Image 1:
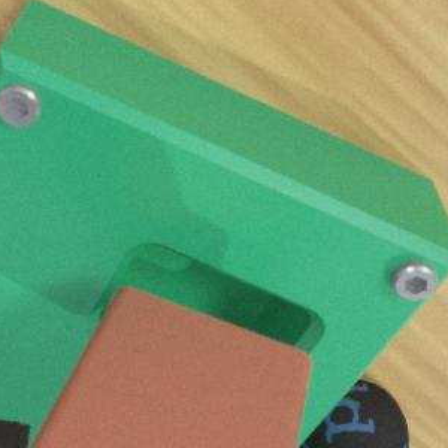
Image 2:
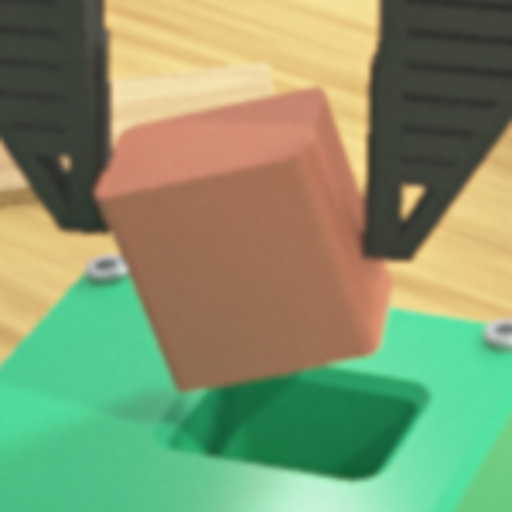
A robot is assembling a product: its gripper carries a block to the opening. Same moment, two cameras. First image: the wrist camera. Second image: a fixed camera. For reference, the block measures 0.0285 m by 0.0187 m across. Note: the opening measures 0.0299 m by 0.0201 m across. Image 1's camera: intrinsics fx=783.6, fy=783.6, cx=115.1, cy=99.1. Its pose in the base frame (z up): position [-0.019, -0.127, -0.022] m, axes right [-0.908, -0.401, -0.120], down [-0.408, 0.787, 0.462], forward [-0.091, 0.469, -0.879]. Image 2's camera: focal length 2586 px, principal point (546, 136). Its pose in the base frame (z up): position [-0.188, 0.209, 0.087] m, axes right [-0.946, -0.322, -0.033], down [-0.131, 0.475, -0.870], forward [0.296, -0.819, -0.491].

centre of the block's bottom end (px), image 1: (200, 365)
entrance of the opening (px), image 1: (202, 328)
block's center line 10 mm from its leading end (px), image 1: (181, 417)
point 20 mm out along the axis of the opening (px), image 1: (199, 435)
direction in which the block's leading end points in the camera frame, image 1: [0.34, -0.41, 0.85]
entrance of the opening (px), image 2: (293, 414)
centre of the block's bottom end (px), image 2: (285, 335)
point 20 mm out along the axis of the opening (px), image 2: (280, 288)
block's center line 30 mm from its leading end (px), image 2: (212, 145)
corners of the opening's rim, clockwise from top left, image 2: (223, 356), (424, 390), (368, 476), (159, 438)
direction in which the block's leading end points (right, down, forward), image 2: [0.26, 0.85, 0.46]
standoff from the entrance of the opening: 10.6 mm
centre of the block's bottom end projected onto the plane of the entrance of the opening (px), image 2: (292, 400)
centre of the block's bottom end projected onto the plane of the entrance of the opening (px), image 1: (202, 313)
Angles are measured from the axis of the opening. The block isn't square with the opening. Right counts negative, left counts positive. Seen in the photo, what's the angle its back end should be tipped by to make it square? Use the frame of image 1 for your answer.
-13.2°
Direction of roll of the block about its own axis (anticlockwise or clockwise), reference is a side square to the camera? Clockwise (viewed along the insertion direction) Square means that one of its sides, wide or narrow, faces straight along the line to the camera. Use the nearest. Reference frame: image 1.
anticlockwise
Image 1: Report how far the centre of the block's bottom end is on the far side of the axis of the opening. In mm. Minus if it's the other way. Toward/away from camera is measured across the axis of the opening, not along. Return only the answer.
-3.2
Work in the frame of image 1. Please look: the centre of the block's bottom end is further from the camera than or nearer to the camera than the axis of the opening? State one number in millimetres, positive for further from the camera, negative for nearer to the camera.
-3.2
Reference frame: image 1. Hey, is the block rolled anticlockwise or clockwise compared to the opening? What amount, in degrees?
anticlockwise, 15.3 deg
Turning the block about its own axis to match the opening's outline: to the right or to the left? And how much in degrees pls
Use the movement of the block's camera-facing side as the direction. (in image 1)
right, 15.3 deg
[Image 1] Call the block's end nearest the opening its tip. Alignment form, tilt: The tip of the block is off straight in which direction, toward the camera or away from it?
The tip is off straight by 2.3° away from the camera.
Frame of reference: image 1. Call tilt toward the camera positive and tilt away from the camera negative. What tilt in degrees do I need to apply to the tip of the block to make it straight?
+2.3°
